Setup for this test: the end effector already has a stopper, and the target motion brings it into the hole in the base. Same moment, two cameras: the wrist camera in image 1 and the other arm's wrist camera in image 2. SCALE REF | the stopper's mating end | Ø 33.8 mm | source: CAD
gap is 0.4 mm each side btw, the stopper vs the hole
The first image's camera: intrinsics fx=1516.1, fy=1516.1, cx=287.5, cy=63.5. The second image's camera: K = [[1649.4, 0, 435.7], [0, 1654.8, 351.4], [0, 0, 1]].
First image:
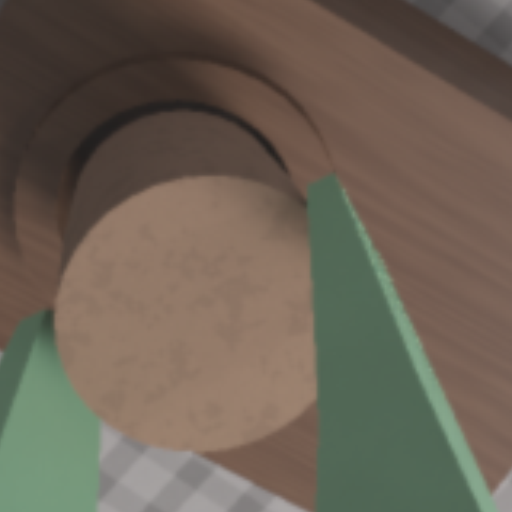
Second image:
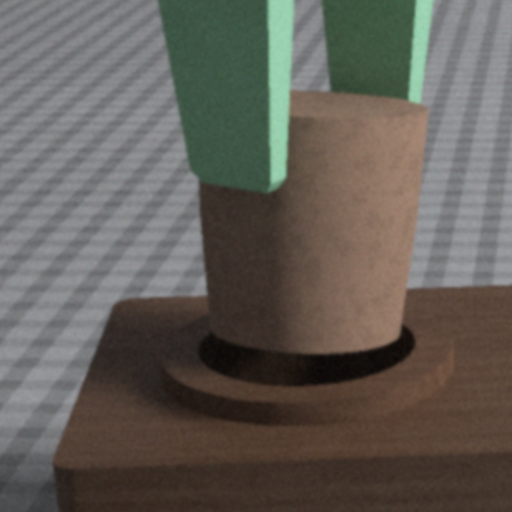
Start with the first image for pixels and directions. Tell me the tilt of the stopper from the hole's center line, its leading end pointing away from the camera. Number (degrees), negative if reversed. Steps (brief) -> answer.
If it were straight, the stopper would be seen about 24° from end-on
It's seen about 21° from end-on
Its tail end leans 24 - 21 = 3° nearer to the camera, so its leading end points further from the camera
So: 3

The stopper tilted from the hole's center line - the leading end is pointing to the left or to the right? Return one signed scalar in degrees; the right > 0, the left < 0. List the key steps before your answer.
Leading end at (179, 212)
30 mm back along its center line: (201, 298)
If it were straight, that would be at (170, 312)
The difference has a component of 29.3 px to the right
At about 8.14 px/mm, that's 29.3 / 8.14 = 3.6 mm
Its tail end leans asin(3.6 / 30) = 7° that way, so its leading end points to the left
So: -7
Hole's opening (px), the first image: (176, 212)
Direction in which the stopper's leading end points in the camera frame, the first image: [-0.16, -0.26, 0.95]
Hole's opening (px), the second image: (307, 344)
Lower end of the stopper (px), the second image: (305, 328)
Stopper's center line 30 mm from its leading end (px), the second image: (311, 139)
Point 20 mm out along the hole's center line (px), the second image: (300, 223)
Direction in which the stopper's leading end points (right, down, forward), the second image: [-0.05, 0.97, 0.25]
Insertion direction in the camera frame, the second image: [0.02, 0.93, 0.37]
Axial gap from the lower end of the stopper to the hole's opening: 2.2 mm
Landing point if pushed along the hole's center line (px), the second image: (305, 341)
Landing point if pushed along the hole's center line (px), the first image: (179, 205)

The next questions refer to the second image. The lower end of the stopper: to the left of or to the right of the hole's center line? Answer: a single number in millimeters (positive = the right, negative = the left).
-0.2
